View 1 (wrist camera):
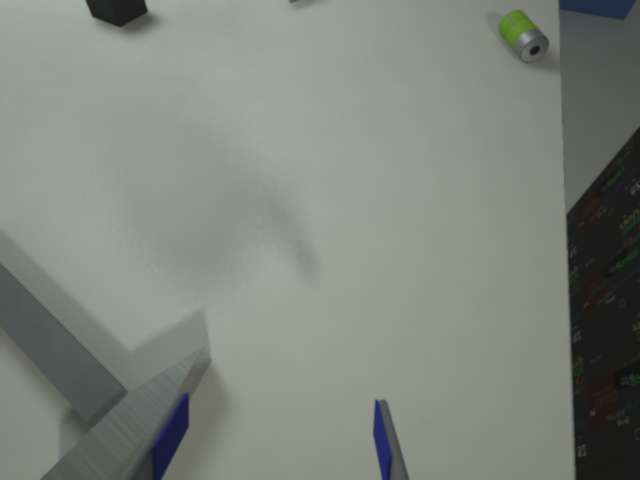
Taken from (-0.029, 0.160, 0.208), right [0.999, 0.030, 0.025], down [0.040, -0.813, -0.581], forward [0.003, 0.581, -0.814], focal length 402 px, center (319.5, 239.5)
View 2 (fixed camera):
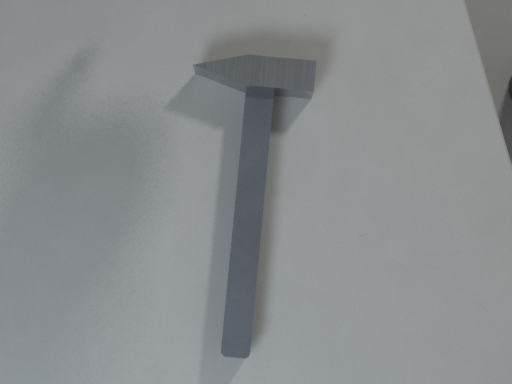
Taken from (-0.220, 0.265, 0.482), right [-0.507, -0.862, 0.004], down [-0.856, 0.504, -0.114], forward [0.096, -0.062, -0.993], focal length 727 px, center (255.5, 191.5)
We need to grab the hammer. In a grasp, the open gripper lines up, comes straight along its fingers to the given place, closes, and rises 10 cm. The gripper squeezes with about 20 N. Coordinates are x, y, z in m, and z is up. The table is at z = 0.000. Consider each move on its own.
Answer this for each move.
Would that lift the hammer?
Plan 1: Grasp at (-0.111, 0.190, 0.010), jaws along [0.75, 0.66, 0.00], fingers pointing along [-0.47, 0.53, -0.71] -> No.
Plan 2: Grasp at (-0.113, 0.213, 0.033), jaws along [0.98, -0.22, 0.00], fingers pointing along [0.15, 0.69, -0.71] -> No.
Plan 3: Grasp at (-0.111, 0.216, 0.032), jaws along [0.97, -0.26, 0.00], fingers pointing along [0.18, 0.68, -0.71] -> No.
